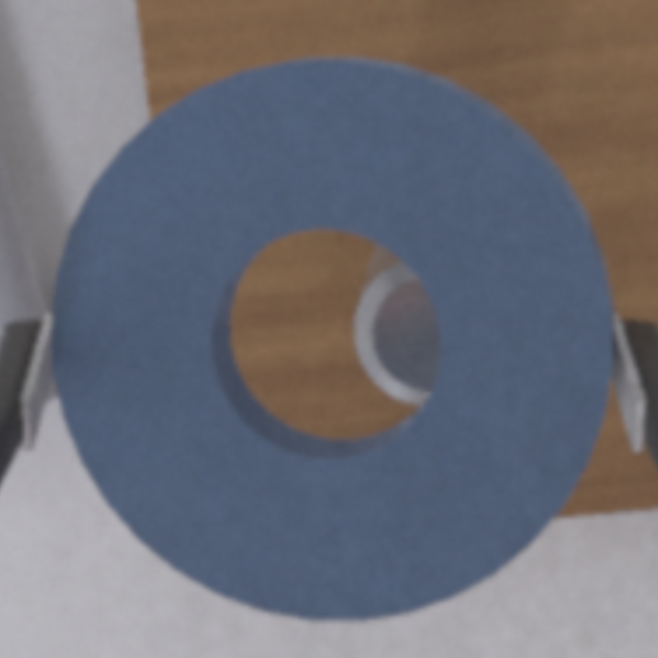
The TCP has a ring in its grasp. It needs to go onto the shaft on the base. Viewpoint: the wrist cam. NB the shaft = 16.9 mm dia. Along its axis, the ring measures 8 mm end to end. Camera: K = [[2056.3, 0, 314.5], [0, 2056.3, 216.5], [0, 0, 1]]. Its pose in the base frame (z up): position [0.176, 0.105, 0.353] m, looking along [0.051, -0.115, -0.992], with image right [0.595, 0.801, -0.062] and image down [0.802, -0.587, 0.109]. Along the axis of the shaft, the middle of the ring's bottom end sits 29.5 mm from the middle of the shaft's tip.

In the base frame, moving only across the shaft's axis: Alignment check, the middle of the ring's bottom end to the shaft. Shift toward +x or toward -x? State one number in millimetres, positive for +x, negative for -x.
9.3
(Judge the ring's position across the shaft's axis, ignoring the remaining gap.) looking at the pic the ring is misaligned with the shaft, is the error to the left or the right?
to the left
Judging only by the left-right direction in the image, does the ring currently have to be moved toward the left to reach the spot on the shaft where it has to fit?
No
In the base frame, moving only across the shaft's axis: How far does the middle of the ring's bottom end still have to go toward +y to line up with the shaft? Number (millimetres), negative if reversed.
3.8
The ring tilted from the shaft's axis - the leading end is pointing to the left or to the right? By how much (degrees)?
Right, 6.0°
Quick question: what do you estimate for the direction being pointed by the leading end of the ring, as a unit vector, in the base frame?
[0.06, 0.08, -0.99]
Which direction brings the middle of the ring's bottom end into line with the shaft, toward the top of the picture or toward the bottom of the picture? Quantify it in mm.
Down, 5.2 mm
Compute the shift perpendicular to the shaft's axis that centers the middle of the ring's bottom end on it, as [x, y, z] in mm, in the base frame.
[9.3, 3.8, 0.0]
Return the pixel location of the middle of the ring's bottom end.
(338, 330)
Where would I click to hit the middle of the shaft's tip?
(430, 334)
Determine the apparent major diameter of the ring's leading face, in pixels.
546 px
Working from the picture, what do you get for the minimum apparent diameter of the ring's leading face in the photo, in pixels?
528 px
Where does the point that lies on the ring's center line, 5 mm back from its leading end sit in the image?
(330, 338)
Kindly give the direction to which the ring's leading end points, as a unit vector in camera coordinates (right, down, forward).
[0.17, -0.11, 0.98]
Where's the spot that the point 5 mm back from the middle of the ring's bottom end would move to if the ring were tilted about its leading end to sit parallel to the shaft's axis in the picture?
(336, 339)
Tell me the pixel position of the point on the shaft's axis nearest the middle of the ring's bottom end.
(427, 385)
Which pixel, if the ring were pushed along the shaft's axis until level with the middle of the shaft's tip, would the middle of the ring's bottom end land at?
(352, 286)
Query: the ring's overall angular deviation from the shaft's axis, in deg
6.0°
